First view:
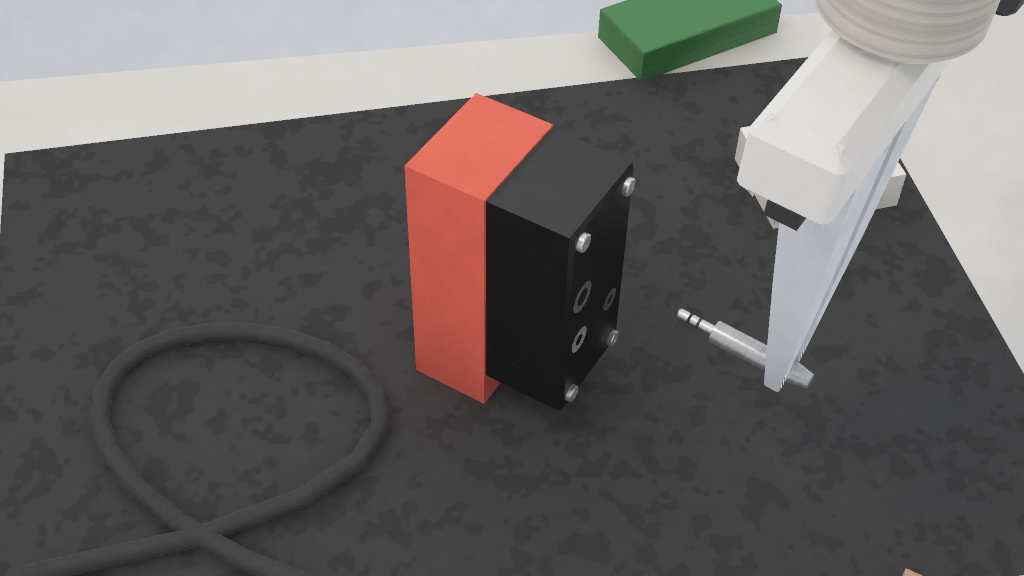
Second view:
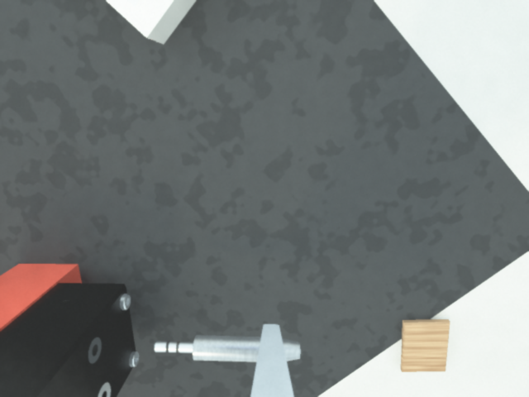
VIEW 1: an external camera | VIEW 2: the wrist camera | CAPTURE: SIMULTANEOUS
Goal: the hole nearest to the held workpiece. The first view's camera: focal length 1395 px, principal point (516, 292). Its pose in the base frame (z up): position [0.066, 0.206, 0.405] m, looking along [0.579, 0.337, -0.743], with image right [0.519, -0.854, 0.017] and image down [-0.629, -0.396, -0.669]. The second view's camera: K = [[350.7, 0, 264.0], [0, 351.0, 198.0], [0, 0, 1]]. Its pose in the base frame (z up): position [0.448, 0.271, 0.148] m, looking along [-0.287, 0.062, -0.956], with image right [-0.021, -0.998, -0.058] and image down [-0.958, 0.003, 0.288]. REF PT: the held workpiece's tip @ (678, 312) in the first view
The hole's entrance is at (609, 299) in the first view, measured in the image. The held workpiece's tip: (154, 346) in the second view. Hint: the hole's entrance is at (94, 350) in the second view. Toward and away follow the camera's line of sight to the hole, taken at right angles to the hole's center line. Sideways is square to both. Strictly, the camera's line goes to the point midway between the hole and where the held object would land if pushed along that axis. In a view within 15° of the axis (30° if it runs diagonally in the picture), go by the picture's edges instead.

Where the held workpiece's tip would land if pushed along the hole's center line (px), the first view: (616, 284)
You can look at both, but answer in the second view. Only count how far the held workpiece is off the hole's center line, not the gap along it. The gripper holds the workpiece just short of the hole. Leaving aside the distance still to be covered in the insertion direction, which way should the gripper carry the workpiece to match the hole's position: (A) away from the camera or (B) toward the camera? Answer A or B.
A
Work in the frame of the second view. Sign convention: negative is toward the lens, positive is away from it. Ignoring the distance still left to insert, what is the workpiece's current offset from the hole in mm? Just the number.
-5.3
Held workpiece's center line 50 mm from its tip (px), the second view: (299, 350)
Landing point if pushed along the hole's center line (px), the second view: (88, 344)
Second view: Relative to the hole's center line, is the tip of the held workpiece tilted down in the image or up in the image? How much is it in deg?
0°
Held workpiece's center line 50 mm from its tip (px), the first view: (810, 381)
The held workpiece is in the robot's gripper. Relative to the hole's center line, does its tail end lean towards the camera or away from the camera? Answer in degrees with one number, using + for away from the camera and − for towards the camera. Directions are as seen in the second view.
3
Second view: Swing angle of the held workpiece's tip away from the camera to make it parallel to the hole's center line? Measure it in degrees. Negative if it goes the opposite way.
3
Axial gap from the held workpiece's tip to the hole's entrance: 23.8 mm
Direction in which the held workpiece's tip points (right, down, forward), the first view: [-0.83, -0.45, 0.33]
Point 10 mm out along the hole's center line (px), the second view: (121, 350)
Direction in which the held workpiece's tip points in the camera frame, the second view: [-1.00, -0.02, 0.01]
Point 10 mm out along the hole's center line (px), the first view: (635, 310)
